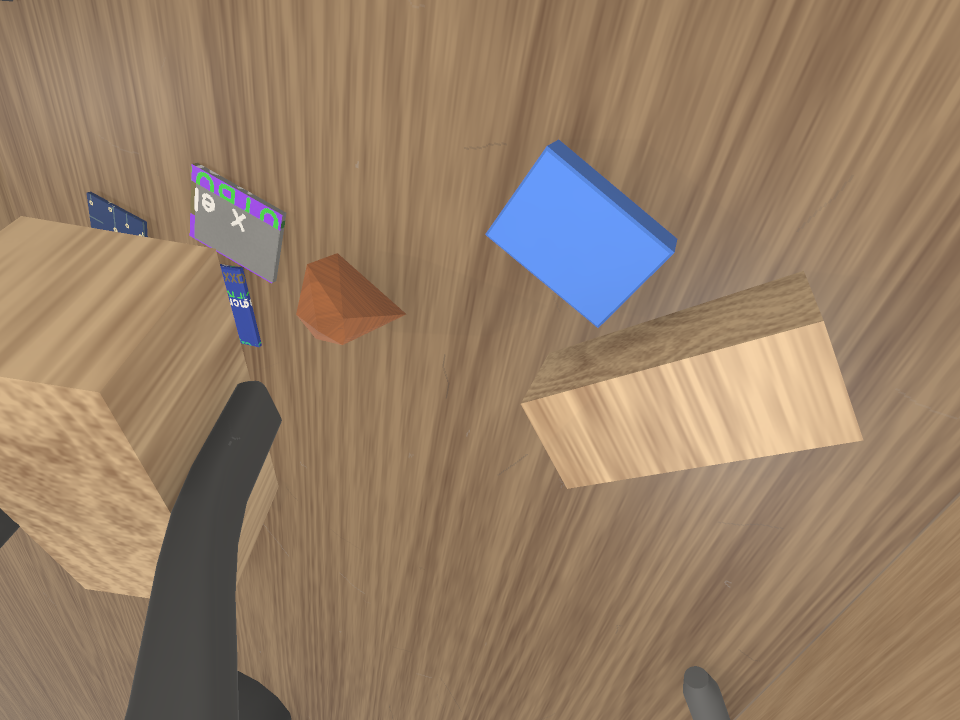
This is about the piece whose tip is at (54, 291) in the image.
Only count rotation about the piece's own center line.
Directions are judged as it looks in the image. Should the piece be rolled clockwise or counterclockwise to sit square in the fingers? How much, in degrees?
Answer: counterclockwise, 5 deg

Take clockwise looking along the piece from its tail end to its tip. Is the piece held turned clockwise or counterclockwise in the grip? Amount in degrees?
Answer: counterclockwise, 5 deg

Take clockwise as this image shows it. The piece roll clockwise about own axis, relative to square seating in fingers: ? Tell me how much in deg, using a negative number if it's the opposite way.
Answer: 5
